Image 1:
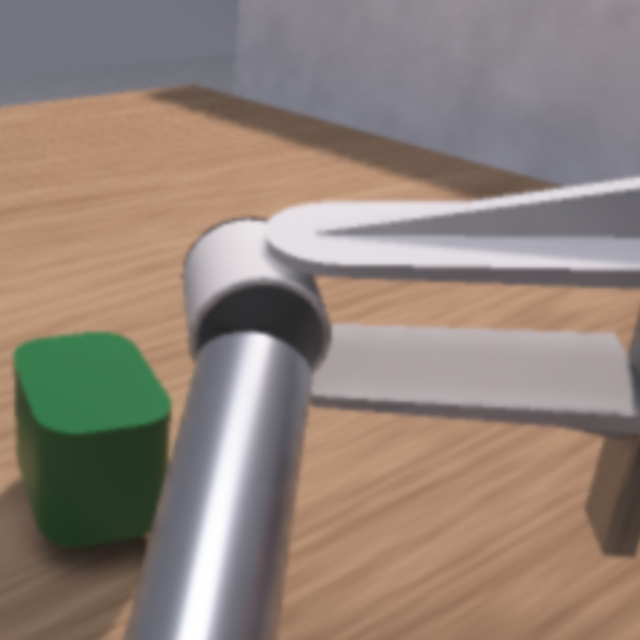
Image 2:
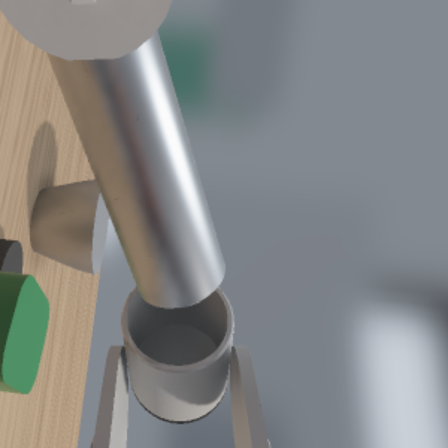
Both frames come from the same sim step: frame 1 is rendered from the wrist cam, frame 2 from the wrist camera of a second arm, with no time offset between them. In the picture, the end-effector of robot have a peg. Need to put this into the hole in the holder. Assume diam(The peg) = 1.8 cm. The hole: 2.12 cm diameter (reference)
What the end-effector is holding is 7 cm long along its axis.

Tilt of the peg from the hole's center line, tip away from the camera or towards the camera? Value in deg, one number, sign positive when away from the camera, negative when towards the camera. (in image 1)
-12
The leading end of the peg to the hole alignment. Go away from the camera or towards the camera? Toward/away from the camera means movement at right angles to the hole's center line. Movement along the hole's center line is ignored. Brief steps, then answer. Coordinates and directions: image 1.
Image 1: tip at [255, 363], hole at [259, 340]
Image 2: tip at [183, 282], hole at [177, 315]
Let g be the gap along the axis, d the offset away from image 1's camera, and s the offset to the right in image 1
s ≈ -1.5 mm
In image 1 it looks 3.4 mm out along the axis: 0.55 g + 0.83 d + 0.01 s = 3.4
In image 2 it looks 1.5 mm across the axis (right is positive): -0.98 d + 0.19 s = 1.5
Solving: g = 9.0 mm, d = -1.8 mm
Answer: away
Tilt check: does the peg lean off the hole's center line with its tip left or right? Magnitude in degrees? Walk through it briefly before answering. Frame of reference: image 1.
Tip at [255, 363]
30 mm back along its center line: [221, 532]
If it were straight, that would be at [282, 498]
The difference has a component of 68.0 px left
At about 7.78 px/mm, that's 68.0 / 7.78 = 8.7 mm
Its tail end leans asin(8.7 / 30) = 17° that way, so its tip points right
Answer: right, 17°
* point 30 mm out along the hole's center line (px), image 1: [286, 460]
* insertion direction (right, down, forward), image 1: [0.03, -0.49, 0.87]
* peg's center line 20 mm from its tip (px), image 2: [155, 198]
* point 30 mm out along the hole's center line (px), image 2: [174, 215]
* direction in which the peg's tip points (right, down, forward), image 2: [0.29, 0.89, 0.36]
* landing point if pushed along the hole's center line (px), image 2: [183, 308]
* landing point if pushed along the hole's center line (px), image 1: [248, 333]
